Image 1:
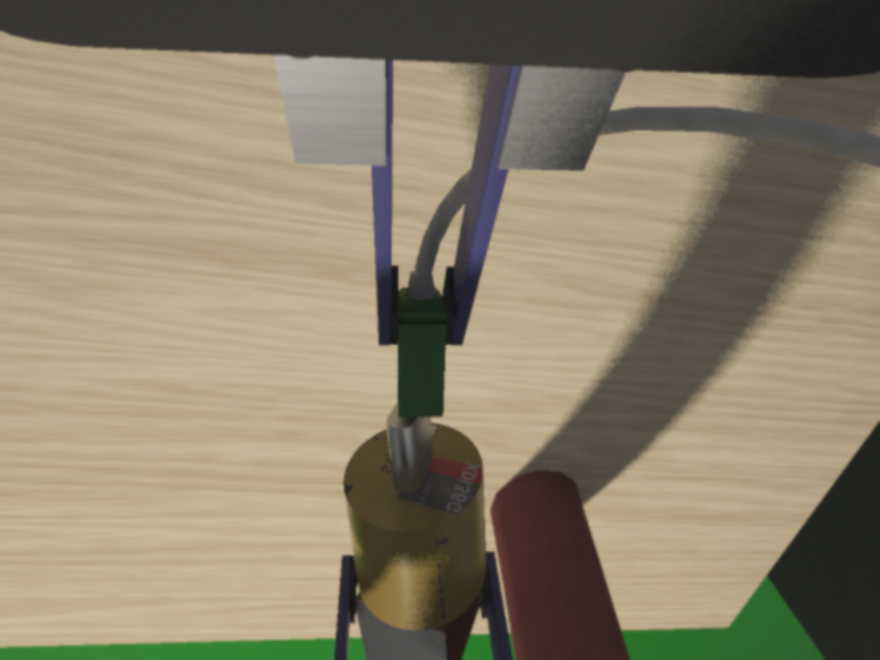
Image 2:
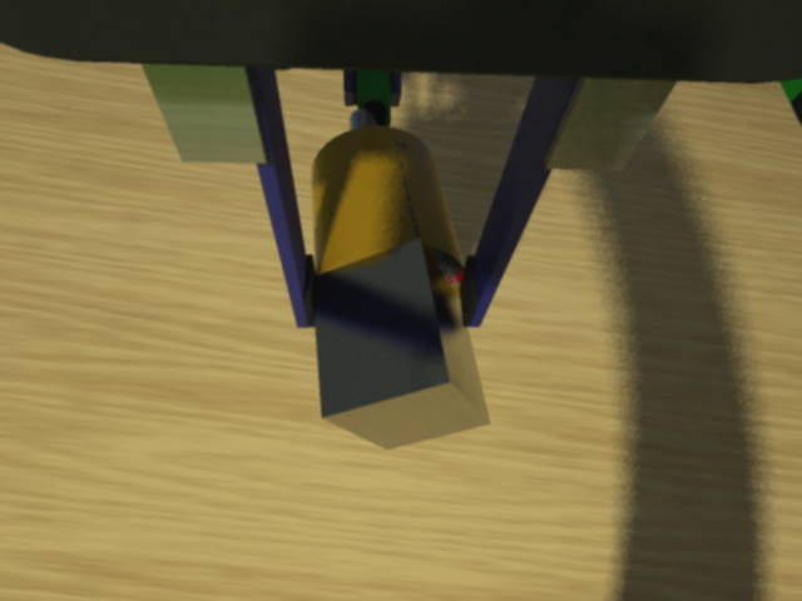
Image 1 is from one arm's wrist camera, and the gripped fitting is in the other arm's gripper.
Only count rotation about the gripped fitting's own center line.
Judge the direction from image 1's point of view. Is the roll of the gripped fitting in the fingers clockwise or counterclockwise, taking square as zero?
clockwise

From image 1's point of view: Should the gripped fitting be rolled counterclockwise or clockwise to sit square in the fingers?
counterclockwise

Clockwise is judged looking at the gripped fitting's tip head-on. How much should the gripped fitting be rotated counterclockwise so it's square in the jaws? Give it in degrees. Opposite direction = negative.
25

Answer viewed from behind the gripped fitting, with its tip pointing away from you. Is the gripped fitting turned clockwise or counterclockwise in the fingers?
counterclockwise

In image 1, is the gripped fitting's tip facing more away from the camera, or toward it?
toward
